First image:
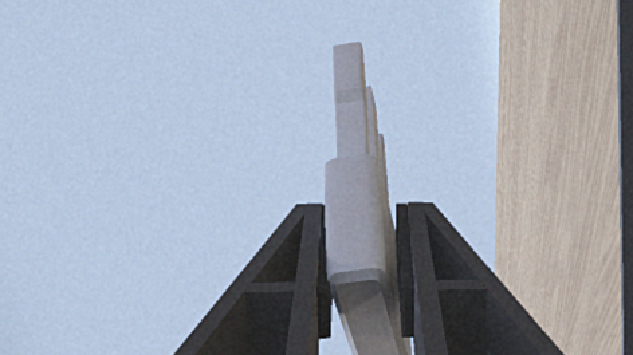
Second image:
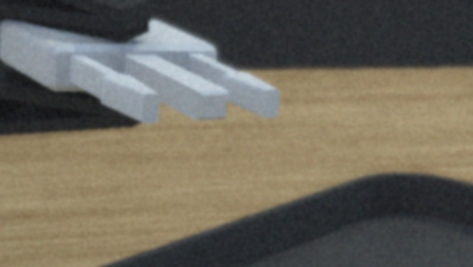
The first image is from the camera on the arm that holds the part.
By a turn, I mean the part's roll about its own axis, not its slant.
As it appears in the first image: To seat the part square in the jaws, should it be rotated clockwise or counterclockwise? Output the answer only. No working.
clockwise

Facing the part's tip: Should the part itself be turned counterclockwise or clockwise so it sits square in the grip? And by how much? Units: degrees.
9.0° counterclockwise

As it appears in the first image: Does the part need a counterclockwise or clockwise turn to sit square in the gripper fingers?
clockwise

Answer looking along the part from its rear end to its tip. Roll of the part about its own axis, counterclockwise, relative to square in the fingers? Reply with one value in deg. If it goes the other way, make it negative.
9.0

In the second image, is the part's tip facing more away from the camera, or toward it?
toward
